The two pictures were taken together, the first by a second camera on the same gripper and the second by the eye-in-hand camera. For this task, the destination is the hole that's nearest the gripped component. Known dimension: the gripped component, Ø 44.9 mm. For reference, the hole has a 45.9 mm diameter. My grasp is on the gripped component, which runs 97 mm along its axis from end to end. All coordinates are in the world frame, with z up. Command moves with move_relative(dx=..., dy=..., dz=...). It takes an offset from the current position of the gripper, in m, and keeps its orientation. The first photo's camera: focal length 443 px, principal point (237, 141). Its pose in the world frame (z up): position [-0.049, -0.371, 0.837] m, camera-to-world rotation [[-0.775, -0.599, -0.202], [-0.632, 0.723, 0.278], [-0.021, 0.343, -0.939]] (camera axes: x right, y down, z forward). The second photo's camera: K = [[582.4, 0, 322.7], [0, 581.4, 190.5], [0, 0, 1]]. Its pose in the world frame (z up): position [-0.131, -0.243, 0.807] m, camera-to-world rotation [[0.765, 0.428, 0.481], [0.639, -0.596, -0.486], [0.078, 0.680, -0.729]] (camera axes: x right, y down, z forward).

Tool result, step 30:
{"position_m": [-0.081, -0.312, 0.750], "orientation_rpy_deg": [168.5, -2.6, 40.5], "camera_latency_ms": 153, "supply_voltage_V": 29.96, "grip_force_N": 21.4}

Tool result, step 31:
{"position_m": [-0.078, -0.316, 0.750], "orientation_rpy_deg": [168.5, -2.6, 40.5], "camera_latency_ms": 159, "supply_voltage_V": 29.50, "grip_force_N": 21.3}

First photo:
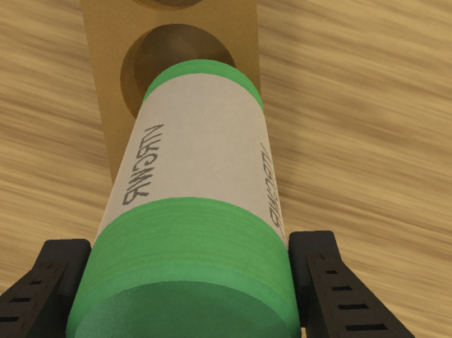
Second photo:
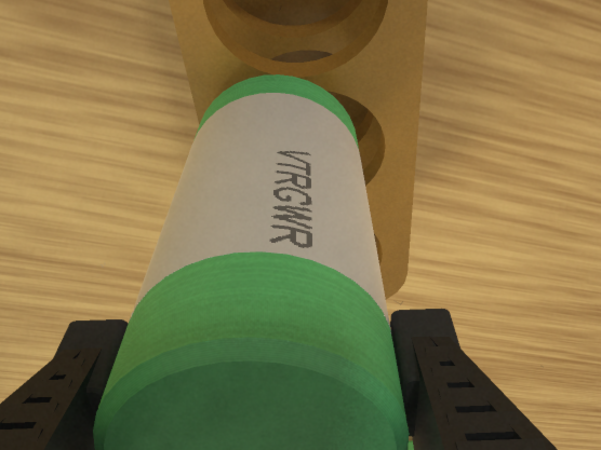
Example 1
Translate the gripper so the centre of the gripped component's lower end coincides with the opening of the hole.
move_relative(dx=0.013, dy=-0.001, dz=-0.008)
